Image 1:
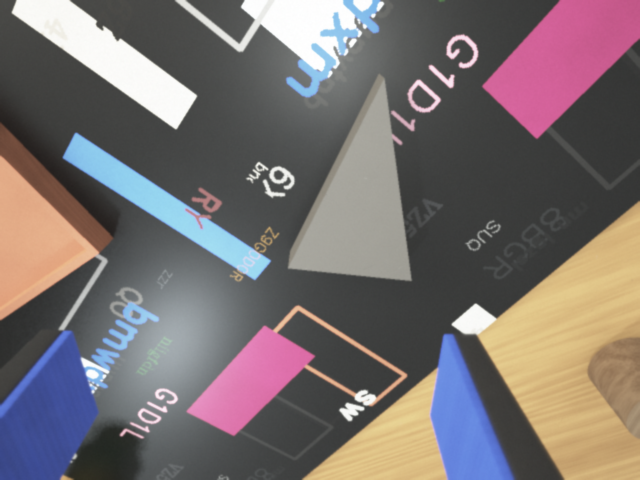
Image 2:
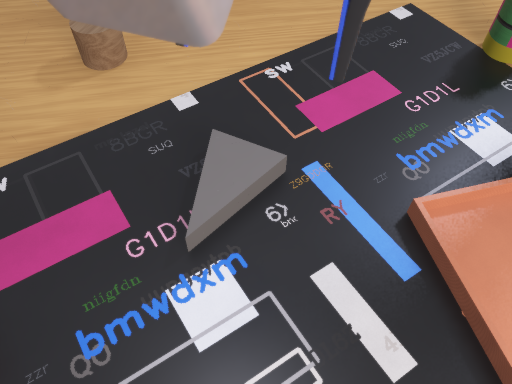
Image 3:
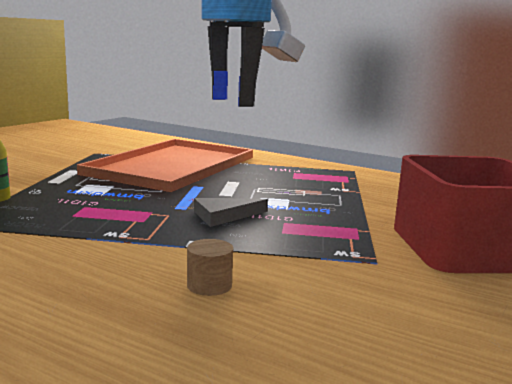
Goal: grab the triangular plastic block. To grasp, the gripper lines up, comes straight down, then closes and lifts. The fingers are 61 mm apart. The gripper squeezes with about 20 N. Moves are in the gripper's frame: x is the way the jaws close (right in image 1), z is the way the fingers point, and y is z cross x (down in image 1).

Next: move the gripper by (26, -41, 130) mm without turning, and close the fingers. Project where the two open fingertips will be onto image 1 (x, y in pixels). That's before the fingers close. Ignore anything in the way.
(285, 63) and (435, 64)

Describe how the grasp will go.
It's held firmly, and lifts cleanly.

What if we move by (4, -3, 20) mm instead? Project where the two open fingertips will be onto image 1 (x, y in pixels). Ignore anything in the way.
(147, 293) and (434, 295)

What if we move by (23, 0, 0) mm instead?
(218, 374) and (567, 377)

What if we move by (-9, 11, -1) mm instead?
(53, 420) and (382, 423)

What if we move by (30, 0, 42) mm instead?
(281, 257) and (513, 259)

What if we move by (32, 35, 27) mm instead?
(288, 398) and (516, 400)

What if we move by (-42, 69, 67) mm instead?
(107, 380) and (263, 381)

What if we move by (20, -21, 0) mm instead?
(182, 271) and (581, 274)
